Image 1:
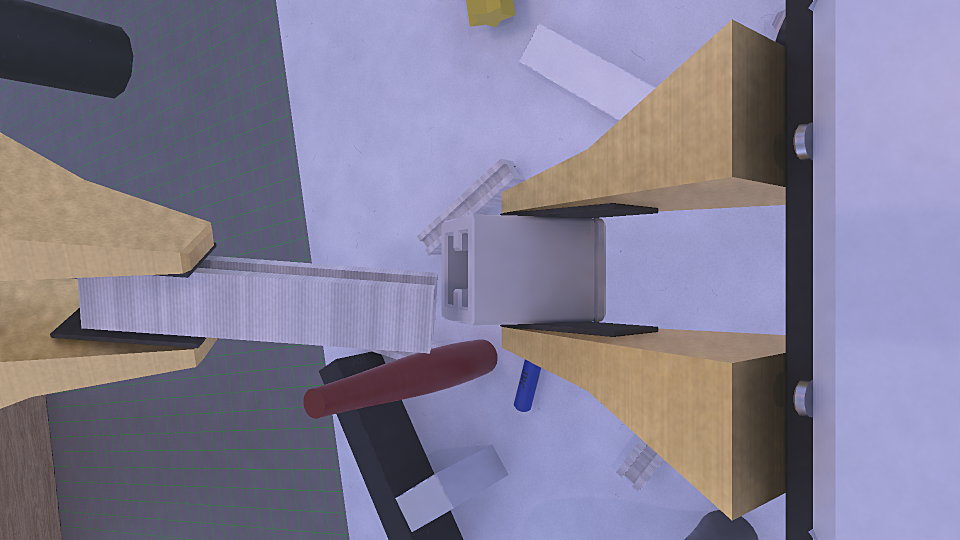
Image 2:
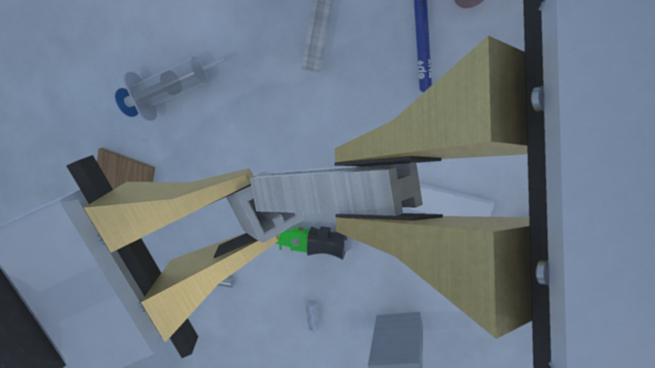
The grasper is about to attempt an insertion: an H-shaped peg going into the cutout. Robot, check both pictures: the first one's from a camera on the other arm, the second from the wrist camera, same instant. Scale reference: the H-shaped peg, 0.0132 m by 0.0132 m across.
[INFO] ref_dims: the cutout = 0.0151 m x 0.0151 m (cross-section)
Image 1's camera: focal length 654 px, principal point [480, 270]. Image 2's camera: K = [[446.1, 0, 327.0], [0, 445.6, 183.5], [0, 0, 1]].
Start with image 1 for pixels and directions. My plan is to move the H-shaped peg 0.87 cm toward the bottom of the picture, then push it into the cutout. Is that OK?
Not yet. That move goes the wrong way. Tilt the H-shaped peg's back end 5° toward the bottom of the picture and 18° nearer to the camera, pivoting on its tip. Turn it 15° anticlockwise, as seen from its back end. Move the H-shaped peg 0.87 cm toward the top of the picture. Then push it straight in.

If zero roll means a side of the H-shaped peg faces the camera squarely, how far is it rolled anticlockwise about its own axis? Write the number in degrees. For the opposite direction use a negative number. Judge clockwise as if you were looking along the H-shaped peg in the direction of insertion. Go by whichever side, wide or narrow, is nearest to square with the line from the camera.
-19

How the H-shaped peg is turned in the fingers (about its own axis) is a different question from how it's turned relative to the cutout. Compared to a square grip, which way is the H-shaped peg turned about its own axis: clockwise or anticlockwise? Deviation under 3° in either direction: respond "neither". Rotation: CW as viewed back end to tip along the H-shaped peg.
Anticlockwise

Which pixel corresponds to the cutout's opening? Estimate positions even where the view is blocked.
[455, 270]

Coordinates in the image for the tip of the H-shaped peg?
[434, 311]

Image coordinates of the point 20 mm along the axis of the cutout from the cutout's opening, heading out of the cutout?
[359, 270]

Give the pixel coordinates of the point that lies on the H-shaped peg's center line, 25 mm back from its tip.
[313, 302]

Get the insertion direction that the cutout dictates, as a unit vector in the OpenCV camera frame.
[0.94, 0.00, 0.34]

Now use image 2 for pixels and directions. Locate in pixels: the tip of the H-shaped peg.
[266, 191]

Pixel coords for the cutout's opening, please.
[273, 208]

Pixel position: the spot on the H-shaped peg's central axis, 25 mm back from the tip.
[307, 190]

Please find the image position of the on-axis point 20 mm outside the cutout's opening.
[288, 214]

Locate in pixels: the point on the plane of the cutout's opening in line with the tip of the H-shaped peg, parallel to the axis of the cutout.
[263, 190]

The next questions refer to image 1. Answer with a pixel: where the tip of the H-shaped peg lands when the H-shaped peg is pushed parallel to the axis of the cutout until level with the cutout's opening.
[455, 311]

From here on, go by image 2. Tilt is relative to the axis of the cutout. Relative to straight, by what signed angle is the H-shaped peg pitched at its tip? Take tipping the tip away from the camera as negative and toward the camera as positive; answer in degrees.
+16°

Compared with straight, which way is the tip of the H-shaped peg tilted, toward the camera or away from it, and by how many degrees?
Toward the camera, 16°

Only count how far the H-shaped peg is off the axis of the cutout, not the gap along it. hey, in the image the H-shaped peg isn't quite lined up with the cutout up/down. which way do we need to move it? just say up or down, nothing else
down

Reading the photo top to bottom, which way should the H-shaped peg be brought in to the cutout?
Toward the bottom
